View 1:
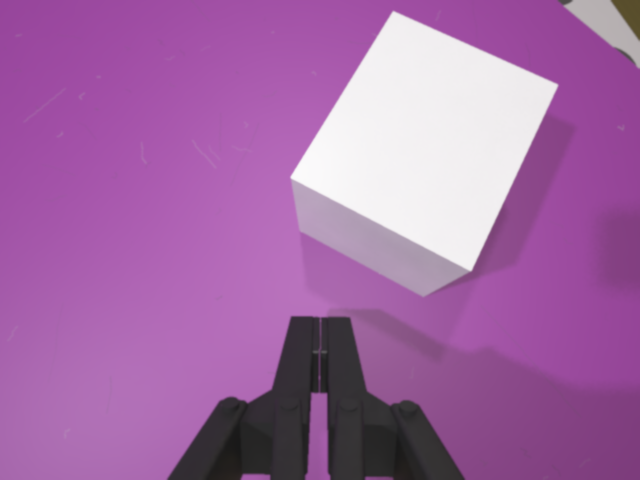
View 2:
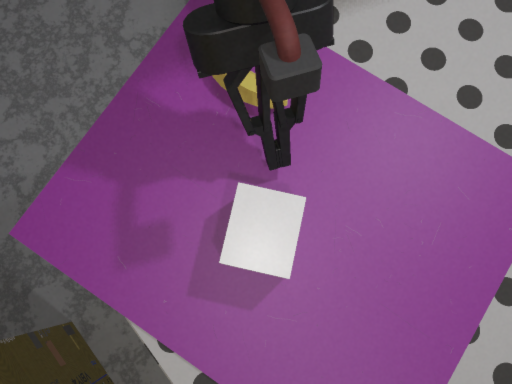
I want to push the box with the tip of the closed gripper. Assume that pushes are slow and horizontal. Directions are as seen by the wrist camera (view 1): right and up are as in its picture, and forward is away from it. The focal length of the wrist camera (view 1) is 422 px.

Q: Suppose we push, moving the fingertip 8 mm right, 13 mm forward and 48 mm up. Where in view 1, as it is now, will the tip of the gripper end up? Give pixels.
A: [339, 213]

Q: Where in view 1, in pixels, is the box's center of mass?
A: [409, 168]

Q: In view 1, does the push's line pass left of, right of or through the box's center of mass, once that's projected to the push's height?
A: Left of it

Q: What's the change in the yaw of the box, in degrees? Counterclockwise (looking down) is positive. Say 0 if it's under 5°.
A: -12

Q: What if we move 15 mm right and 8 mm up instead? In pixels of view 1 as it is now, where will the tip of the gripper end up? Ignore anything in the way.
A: [358, 315]
